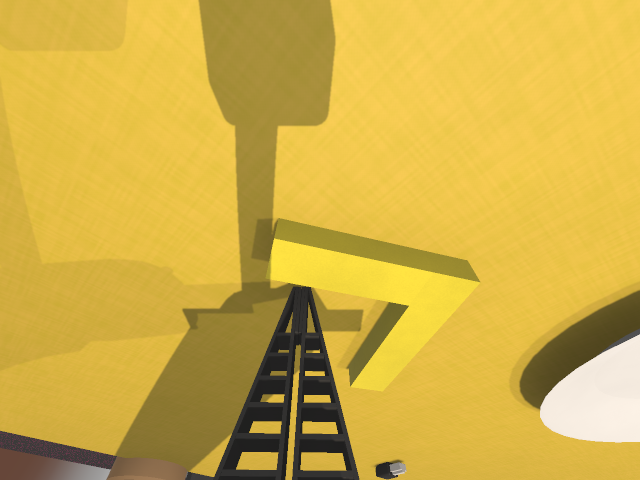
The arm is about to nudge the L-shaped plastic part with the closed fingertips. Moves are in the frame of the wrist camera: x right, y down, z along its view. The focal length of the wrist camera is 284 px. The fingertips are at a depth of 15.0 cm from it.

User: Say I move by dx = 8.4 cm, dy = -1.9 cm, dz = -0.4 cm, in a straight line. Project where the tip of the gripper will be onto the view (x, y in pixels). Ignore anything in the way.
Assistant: (464, 258)

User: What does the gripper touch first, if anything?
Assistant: The L-shaped plastic part
